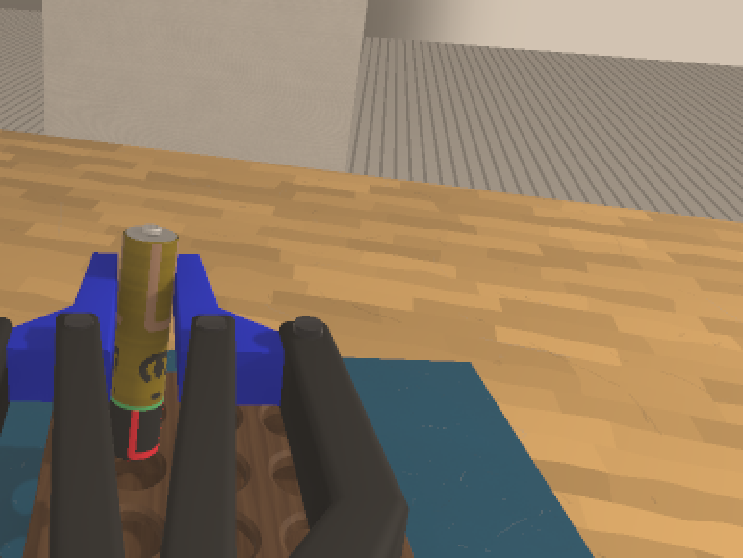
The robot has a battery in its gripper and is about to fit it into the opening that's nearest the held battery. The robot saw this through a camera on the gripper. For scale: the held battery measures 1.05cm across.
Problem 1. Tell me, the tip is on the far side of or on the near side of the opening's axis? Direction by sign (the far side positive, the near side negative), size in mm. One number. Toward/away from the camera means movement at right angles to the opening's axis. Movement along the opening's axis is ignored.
+2.4

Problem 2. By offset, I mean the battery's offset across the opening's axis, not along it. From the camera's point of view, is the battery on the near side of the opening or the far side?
The far side.

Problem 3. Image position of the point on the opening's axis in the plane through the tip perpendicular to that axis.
(133, 455)

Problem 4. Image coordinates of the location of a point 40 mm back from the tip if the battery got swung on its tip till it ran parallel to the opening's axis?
(136, 265)

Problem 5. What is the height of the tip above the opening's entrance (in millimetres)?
2.5 mm

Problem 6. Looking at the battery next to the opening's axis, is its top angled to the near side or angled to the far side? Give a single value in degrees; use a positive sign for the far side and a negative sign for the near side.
+8

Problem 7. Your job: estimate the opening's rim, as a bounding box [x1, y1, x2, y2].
[103, 445, 161, 486]

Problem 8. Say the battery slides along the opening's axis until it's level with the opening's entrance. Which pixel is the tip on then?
(131, 456)

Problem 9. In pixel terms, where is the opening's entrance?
(132, 465)

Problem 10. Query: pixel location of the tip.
(131, 446)

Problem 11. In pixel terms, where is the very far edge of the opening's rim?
(133, 445)

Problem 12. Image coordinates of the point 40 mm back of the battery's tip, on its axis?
(149, 253)

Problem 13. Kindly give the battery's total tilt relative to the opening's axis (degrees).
9 degrees
